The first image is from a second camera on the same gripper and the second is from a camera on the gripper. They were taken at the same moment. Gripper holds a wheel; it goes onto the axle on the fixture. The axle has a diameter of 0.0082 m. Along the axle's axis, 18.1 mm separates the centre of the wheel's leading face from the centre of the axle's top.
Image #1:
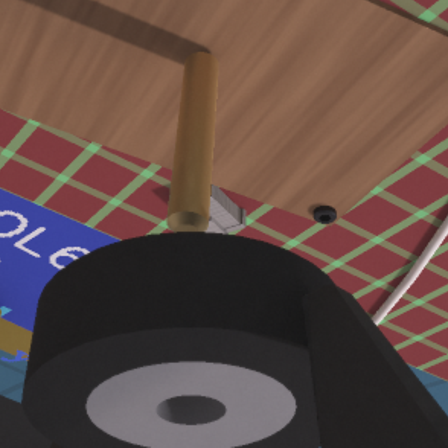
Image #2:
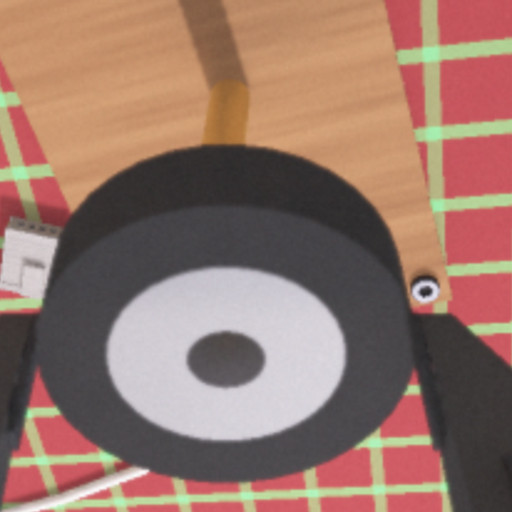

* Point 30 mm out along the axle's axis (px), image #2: (195, 342)
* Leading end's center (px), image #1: (190, 316)
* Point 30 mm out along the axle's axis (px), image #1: (172, 395)
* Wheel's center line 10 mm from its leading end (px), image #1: (191, 377)
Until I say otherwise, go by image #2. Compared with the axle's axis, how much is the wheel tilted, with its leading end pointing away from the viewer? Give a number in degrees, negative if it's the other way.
-2
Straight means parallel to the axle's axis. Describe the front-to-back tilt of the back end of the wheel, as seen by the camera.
Leaning away from the camera
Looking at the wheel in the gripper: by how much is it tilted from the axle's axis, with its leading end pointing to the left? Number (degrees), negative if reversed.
4
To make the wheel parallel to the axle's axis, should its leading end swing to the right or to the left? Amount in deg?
4° right
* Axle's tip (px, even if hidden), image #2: (212, 221)
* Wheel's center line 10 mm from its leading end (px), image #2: (226, 335)
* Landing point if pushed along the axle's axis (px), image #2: (233, 221)
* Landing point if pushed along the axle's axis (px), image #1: (198, 224)
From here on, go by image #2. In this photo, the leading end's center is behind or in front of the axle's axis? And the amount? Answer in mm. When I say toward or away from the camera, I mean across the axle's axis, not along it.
0.7 mm in front
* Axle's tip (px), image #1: (186, 231)
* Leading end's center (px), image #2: (226, 288)
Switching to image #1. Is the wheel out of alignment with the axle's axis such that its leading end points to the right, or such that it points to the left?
Left
